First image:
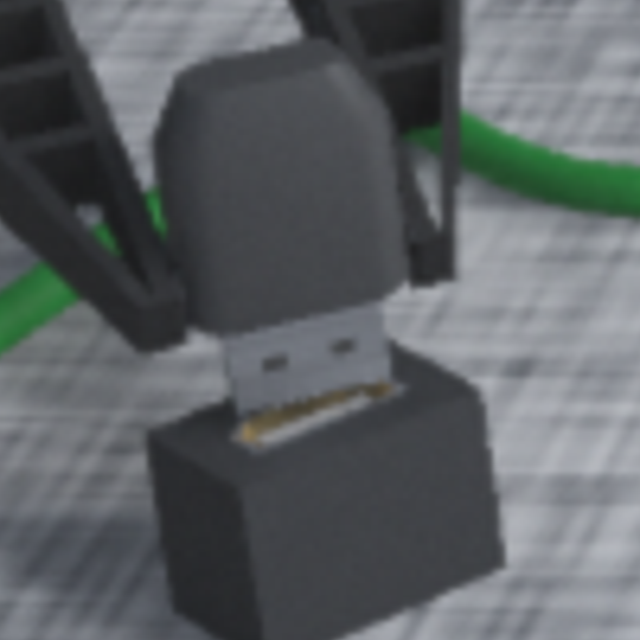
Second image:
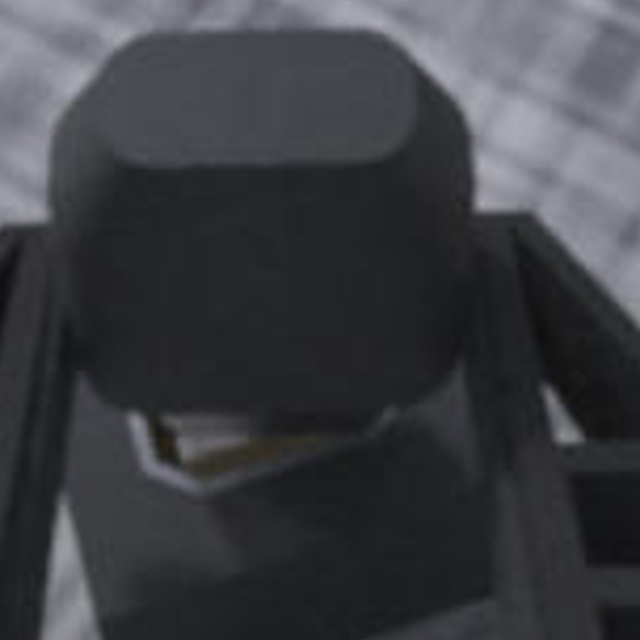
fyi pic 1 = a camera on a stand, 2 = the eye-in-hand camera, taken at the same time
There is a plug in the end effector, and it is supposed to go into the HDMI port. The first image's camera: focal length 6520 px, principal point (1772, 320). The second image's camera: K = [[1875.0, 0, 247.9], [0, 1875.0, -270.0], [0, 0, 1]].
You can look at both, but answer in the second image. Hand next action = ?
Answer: Roll the plug 17° counterclockwise, as seen from its tail end. Then push it straight in.

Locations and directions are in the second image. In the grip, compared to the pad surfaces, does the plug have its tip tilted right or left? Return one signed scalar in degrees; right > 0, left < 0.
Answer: 0
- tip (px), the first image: (308, 387)
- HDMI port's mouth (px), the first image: (313, 409)
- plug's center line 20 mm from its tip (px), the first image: (277, 185)
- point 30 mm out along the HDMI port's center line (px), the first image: (266, 105)
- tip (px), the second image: (273, 400)
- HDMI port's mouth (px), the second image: (272, 413)
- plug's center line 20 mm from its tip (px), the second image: (264, 224)
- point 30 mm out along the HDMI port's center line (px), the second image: (258, 135)
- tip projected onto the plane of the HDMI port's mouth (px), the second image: (274, 417)
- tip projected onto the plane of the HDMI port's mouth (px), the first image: (311, 409)
